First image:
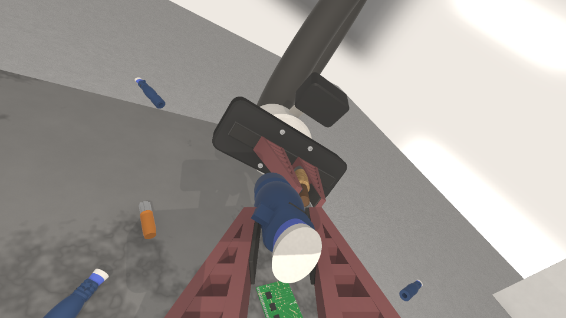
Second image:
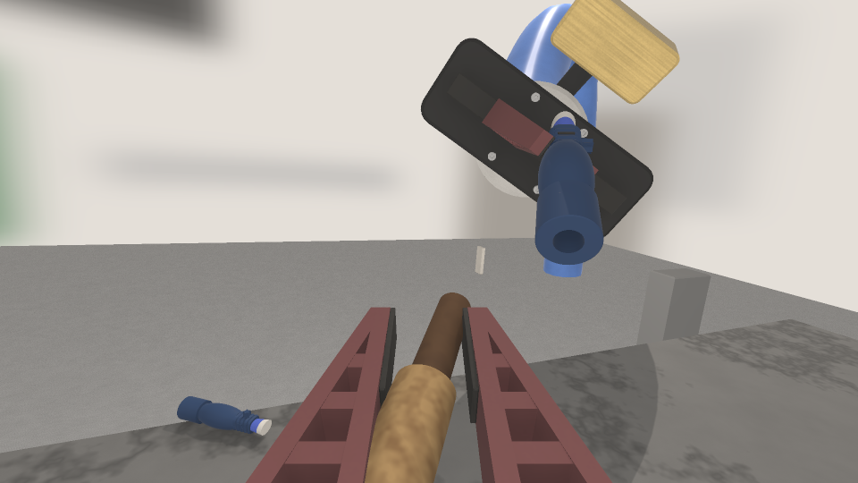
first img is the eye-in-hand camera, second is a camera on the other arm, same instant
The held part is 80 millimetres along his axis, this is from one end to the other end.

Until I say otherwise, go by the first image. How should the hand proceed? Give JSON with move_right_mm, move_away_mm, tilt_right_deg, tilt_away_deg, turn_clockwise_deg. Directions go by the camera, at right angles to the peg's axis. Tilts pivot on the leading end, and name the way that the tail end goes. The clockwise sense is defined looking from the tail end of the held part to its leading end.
{"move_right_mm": 19.3, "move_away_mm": 20.0, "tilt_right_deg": -8, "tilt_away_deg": 10, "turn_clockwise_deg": 0}
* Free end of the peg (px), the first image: x=303, y=202
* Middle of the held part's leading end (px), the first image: x=271, y=189
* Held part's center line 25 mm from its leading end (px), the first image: x=275, y=200
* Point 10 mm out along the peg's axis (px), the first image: x=304, y=208
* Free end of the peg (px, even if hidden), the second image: x=455, y=303
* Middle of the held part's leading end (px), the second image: x=568, y=241
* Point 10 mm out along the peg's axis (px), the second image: x=463, y=282
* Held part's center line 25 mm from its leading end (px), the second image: x=566, y=194
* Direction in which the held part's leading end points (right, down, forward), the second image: [-0.24, 0.64, -0.74]
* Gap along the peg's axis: 29.7 mm
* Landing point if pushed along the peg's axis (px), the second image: x=573, y=300
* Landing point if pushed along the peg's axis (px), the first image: x=274, y=173
